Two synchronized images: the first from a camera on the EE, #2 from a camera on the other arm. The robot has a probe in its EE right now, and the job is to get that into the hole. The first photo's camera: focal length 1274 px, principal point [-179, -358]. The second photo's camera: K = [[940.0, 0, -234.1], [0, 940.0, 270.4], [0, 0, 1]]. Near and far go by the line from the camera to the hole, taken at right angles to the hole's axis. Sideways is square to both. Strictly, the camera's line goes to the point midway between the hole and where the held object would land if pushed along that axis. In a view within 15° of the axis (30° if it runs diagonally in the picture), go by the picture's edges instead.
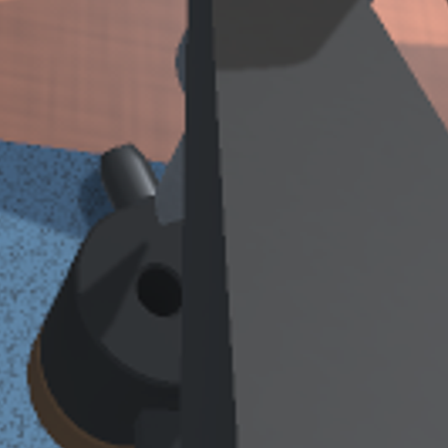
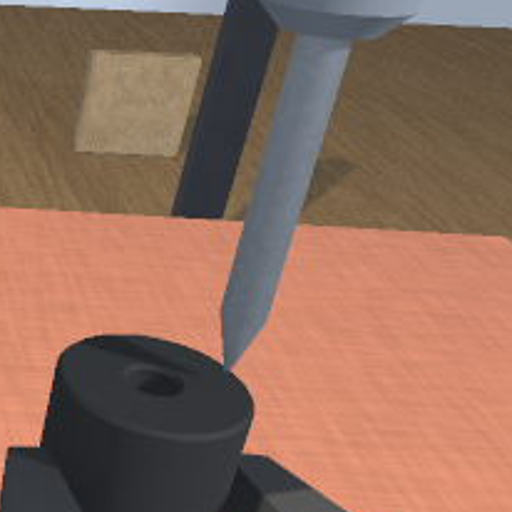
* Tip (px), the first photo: [161, 222]
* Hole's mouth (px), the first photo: [160, 290]
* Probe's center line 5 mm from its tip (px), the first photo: [172, 201]
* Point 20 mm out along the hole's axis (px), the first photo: [213, 209]
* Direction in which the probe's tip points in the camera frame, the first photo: [-0.02, 0.71, 0.71]
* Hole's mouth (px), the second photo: [153, 379]
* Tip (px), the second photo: [227, 370]
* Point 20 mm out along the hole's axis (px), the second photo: [209, 163]
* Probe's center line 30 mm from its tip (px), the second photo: [330, 16]
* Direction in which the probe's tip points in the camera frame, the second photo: [-0.03, 0.90, 0.44]
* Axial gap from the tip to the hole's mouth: 0.0015 m
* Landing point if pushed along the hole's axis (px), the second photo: [222, 384]
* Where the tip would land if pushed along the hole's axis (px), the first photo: [158, 227]

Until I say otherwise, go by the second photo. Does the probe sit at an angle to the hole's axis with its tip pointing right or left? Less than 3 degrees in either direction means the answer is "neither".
neither

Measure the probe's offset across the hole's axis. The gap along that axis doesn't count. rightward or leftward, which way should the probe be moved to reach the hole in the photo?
leftward

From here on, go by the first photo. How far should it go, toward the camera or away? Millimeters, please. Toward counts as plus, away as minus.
+5.1 mm

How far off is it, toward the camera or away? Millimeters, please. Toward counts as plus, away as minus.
-5.1 mm

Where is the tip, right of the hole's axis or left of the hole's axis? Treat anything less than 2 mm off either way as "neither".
Left

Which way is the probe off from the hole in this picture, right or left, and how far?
Left, 3.1 mm
